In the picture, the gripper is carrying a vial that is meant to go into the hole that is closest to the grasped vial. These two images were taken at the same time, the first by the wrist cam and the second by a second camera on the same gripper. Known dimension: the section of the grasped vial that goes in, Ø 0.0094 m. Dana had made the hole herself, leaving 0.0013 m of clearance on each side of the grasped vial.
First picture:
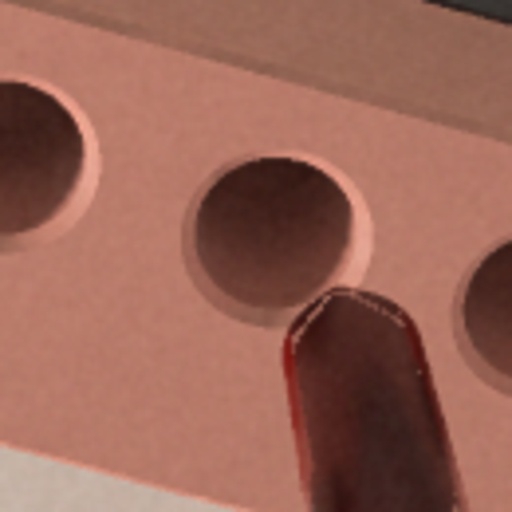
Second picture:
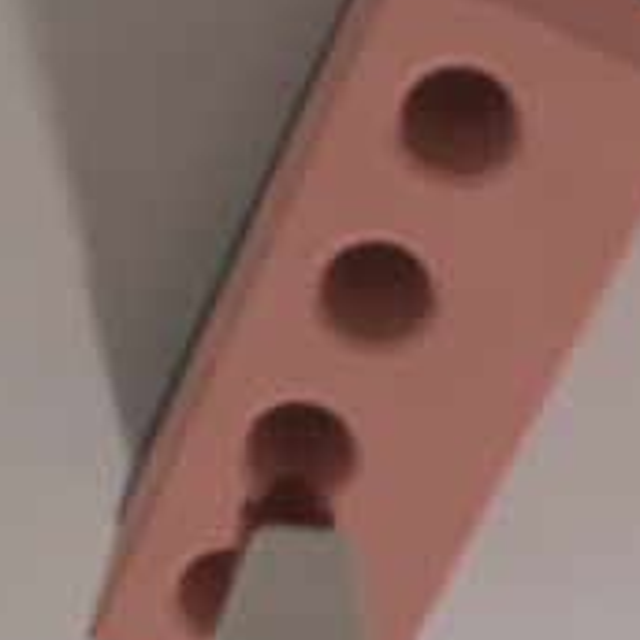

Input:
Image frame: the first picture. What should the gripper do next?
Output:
Move the vial 4 mm left. Then guide it straight in.
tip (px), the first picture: (340, 301)
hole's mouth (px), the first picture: (276, 239)
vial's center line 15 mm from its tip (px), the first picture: (363, 404)
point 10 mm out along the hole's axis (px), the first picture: (286, 298)
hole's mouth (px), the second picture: (298, 452)
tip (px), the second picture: (293, 473)
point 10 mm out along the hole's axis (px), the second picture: (292, 499)
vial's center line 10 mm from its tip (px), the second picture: (286, 523)
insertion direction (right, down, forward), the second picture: [-0.02, -0.46, 0.89]
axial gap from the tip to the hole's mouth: 11 mm
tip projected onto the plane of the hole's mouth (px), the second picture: (300, 423)
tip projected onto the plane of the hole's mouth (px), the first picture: (326, 236)
